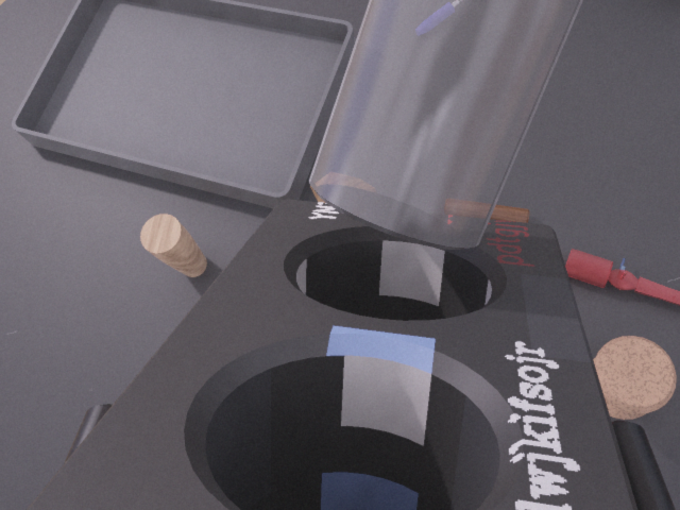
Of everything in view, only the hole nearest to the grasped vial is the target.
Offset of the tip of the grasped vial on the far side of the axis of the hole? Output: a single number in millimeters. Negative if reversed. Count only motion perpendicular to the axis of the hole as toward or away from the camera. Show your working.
Leading end at (392, 214), hole at (394, 266)
Gap along the axis ≈ 6.6 mm
Pushed straight in, it lands at (389, 253)
Its miss has a component of 13.0 px to the far side
Scale that way ≈ 2.54 px/mm
Offset = 13.0 / 2.54 = 5.1 mm
Final answer: 5.1
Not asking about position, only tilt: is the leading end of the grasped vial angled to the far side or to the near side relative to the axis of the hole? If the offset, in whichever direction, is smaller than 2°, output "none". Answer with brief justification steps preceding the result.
If it were straight, the grasped vial would be seen about 70° from end-on
It's seen about 78° from end-on
Its rear end leans 78 - 70 = 8° to the far side, so its leading end points to the near side
Final answer: Near side
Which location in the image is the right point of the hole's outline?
(492, 274)
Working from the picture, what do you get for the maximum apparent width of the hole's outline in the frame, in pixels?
197 px
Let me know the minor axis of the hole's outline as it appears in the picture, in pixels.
82 px
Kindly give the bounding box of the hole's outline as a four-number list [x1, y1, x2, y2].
[297, 230, 492, 312]
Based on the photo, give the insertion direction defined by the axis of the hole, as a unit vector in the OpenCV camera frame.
[-0.04, 0.92, 0.40]
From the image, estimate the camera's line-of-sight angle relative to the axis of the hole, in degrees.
66°
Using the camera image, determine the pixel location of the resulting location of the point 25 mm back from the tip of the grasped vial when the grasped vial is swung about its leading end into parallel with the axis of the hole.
(404, 51)
